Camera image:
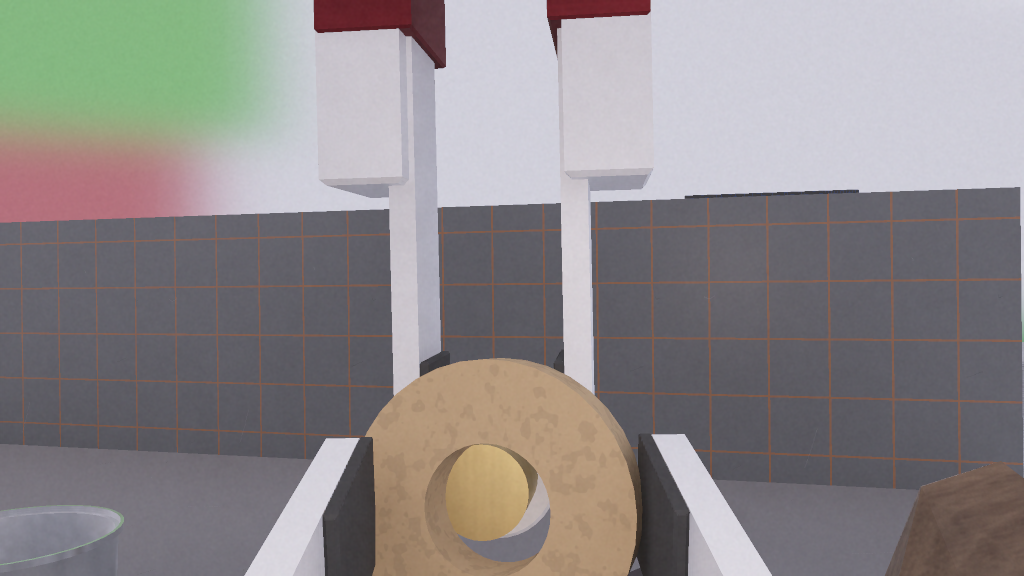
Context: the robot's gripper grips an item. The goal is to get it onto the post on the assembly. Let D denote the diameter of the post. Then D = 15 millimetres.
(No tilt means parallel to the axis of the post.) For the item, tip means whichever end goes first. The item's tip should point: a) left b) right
a

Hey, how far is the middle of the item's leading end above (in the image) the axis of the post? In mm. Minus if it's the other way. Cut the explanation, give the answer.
0.2

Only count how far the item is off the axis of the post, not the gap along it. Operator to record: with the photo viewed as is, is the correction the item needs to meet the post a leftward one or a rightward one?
Leftward

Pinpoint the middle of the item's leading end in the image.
[503, 499]

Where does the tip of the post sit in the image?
[481, 492]

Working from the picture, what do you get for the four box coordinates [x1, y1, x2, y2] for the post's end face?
[435, 445, 528, 540]

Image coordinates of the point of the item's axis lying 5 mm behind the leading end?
[493, 505]

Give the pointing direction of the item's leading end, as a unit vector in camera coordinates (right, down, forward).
[0.27, 0.07, 0.96]

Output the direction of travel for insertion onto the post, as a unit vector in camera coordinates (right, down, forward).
[0.11, 0.08, 0.99]

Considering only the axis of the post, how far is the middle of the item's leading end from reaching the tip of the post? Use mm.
Unclear from nearly end-on: probably 0 to 11 mm. A look from the side would settle it.

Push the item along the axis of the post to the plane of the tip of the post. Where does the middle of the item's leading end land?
[508, 491]
